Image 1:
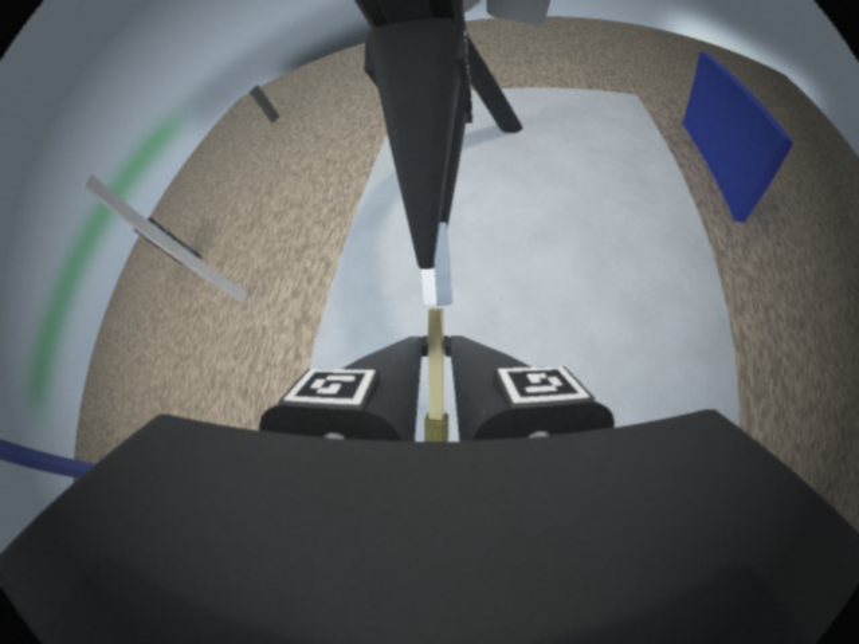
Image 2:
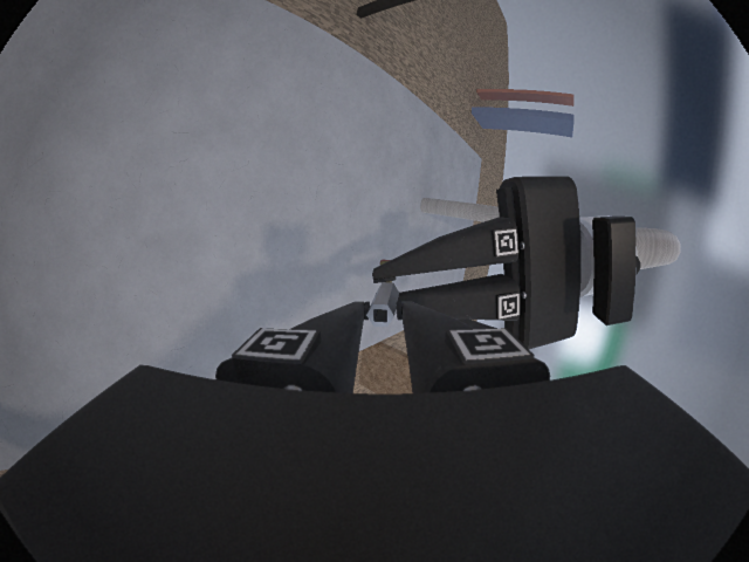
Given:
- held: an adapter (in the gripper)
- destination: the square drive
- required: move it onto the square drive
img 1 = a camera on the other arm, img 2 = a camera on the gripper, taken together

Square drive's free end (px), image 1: (435,309)
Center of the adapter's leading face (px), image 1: (438,304)
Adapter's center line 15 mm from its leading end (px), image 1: (436,270)
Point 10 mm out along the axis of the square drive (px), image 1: (435,286)
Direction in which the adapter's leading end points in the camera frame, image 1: [0.07, 0.99, 0.11]
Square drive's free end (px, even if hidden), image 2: (387,293)
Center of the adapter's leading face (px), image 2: (387,291)
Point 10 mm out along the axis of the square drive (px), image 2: (387,297)
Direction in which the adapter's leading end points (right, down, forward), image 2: [0.15, -0.30, 0.94]
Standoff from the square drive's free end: 0.20 cm
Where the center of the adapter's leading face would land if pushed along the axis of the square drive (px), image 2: (387,290)
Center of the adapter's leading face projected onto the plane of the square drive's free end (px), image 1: (438,309)
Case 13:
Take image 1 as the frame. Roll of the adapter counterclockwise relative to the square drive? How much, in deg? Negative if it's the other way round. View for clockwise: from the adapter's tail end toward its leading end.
4
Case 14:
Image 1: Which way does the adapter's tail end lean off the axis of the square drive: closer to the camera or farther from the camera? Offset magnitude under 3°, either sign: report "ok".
Farther
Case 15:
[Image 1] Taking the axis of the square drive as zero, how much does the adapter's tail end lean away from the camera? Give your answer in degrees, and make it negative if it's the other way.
8
